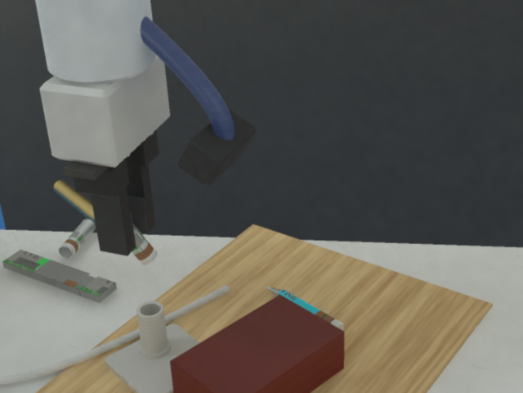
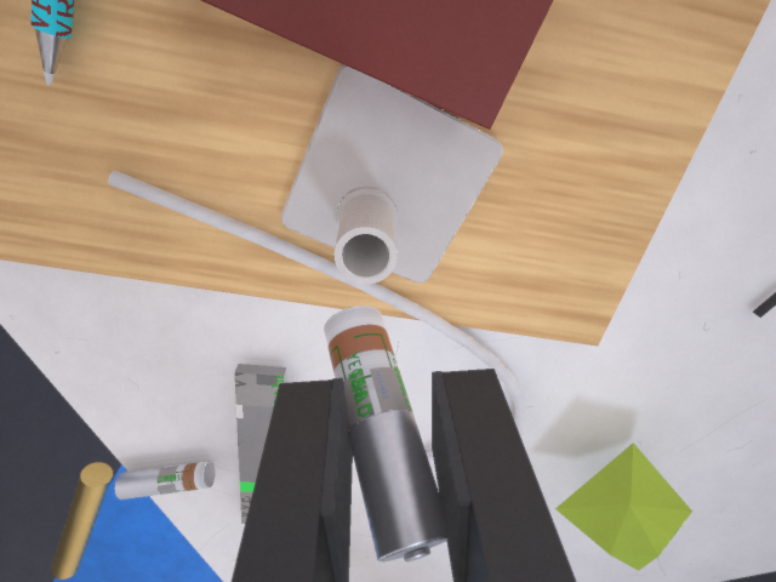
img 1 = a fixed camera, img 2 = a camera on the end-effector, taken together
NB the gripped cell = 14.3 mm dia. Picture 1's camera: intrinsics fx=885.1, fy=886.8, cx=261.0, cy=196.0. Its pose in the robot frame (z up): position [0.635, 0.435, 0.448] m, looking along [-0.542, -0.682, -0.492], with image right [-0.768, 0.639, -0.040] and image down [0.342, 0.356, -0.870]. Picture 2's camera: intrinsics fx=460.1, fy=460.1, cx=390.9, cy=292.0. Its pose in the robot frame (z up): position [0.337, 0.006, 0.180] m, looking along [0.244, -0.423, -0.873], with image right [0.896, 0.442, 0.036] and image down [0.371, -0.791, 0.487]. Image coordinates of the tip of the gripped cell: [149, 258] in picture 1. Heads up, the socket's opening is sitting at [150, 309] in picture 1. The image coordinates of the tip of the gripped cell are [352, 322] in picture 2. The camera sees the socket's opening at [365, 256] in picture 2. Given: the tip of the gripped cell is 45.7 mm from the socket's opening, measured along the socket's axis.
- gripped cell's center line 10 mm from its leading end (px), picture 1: [142, 249]
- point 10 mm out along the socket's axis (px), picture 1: [148, 298]
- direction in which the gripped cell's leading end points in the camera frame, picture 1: [0.52, 0.72, 0.46]
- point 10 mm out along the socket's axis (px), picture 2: [365, 270]
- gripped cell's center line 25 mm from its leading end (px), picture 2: [379, 420]
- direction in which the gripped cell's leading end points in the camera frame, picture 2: [-0.28, -0.79, 0.55]
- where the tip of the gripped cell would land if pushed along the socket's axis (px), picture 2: [357, 246]
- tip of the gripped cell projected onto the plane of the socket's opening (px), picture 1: [155, 308]
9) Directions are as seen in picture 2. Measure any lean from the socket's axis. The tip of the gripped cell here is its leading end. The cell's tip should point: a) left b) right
b
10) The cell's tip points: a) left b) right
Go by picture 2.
a
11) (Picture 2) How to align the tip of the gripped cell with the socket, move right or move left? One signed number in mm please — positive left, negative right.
-2.7
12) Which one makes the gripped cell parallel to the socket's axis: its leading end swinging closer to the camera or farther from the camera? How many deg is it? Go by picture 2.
24.9° farther
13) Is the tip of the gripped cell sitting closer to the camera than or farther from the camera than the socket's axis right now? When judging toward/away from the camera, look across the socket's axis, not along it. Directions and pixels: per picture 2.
closer
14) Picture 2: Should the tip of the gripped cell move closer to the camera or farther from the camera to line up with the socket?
farther
